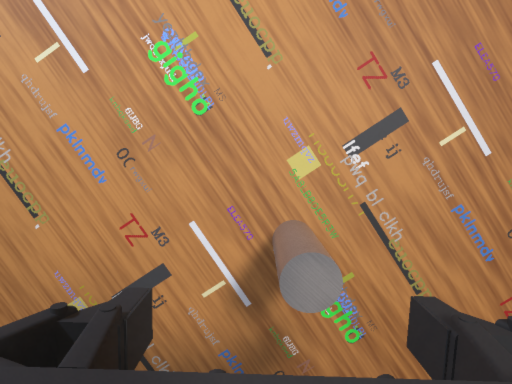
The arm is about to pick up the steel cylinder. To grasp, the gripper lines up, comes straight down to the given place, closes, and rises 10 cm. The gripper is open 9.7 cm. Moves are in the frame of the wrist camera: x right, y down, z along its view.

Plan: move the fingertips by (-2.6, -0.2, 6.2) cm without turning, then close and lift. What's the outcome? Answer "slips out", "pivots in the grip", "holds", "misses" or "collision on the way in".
collision on the way in
